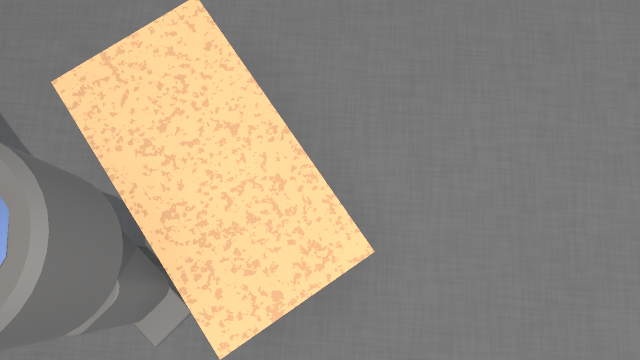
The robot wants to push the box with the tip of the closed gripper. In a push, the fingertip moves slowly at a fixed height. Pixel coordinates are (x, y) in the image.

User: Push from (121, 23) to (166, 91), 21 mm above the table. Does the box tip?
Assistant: No.

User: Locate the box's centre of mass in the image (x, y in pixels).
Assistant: (220, 177)
